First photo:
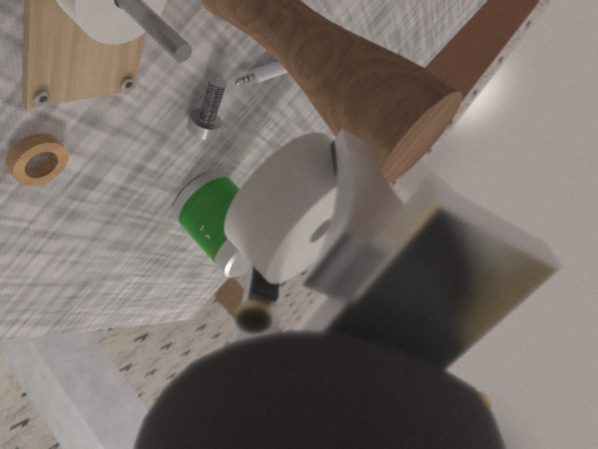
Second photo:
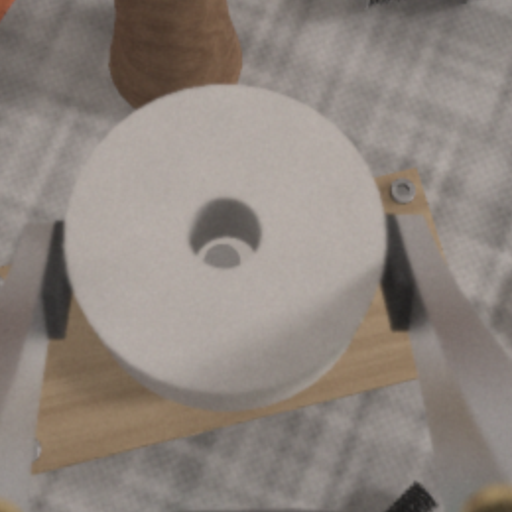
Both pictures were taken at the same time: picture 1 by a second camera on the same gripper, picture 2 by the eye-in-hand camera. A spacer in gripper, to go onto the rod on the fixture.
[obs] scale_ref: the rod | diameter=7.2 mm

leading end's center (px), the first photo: (279, 189)
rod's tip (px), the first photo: (183, 53)
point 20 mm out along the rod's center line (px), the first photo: (220, 88)
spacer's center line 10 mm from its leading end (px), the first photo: (304, 213)
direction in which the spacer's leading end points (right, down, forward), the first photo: [-0.68, -0.66, 0.32]
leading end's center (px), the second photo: (226, 269)
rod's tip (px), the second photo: (222, 261)
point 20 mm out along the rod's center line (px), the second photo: (222, 230)
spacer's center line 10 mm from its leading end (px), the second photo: (225, 248)
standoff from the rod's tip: 66.0 mm
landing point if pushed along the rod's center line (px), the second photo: (223, 360)
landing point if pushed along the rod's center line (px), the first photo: (136, 46)

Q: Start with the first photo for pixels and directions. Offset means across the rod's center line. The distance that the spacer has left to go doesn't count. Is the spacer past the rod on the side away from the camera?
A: No

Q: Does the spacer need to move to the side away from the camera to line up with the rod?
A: Yes

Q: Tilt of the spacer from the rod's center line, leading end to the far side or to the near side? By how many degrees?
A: 1° to the far side

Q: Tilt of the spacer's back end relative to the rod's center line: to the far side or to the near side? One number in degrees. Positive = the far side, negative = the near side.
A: -1

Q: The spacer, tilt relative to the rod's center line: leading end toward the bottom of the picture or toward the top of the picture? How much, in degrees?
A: 1° down
